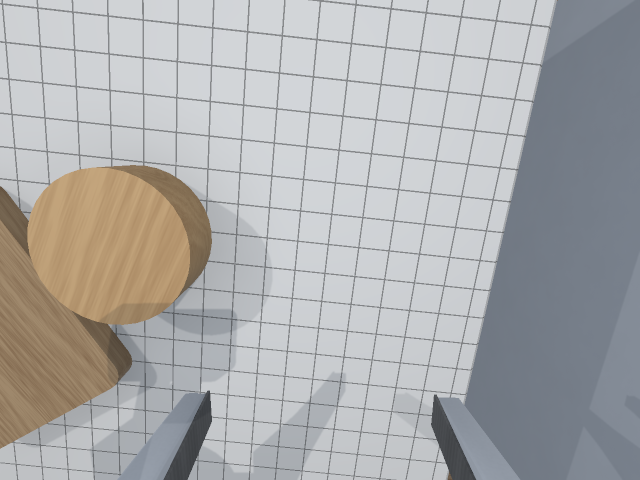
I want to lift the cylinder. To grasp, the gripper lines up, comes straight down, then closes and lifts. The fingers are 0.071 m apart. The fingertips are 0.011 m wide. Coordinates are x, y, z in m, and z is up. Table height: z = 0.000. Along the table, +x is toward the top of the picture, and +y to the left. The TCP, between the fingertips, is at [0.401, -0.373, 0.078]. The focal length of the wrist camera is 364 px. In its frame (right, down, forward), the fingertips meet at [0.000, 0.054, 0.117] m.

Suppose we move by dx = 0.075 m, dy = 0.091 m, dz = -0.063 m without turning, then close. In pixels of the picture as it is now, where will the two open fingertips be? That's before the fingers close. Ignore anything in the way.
[38, 162] and [197, 164]

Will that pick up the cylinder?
No.
